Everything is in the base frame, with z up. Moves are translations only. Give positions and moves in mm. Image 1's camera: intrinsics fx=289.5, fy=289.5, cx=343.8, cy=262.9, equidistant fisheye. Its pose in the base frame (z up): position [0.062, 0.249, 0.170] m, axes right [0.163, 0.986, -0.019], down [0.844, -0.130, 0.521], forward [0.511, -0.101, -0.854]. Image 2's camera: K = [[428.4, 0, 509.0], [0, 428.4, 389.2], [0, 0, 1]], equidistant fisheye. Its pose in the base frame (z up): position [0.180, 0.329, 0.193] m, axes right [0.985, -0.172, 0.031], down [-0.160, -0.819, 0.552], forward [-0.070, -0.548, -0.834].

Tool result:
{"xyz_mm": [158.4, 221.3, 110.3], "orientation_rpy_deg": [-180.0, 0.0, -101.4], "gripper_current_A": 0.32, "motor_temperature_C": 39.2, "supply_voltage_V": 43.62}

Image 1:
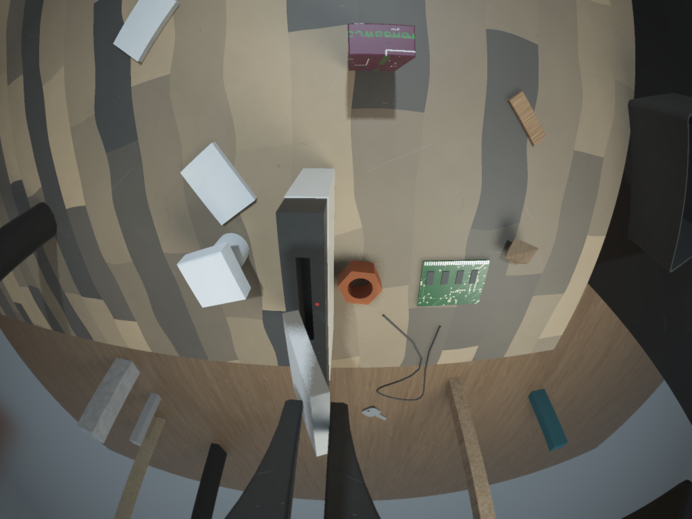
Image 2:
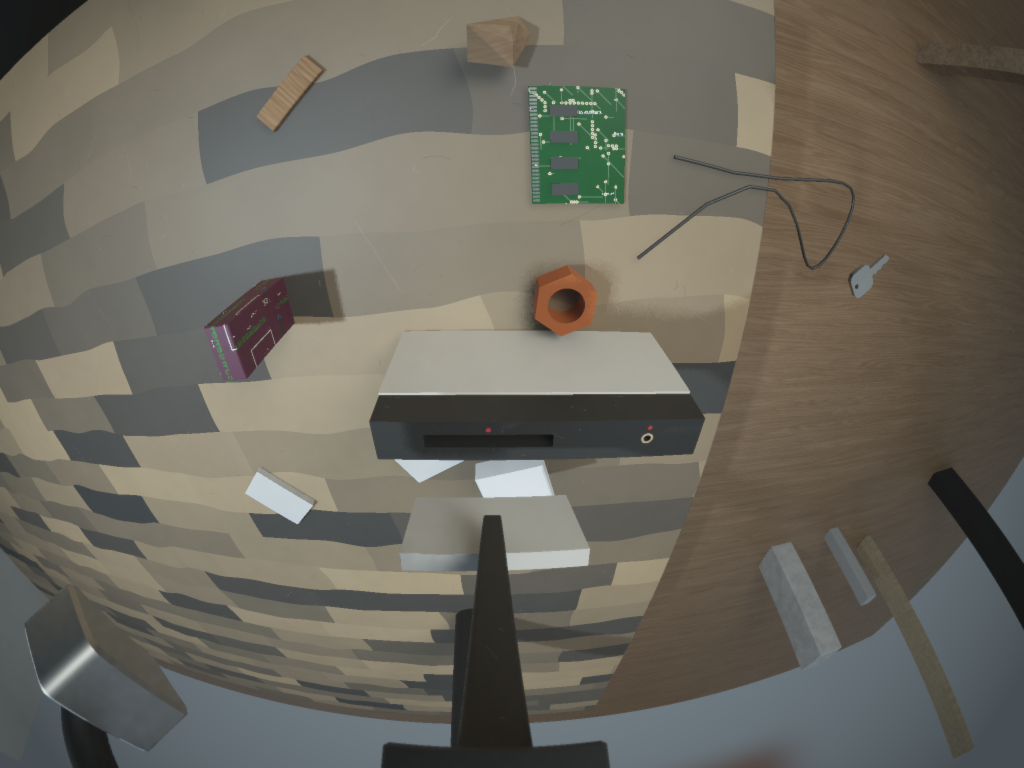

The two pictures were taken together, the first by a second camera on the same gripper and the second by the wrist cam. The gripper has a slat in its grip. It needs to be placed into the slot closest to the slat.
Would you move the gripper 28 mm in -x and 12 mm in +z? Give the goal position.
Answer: [130.4, 221.3, 122.3]
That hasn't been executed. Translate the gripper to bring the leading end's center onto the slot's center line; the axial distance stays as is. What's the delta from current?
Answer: [-1.3, 0.3, 0.0]
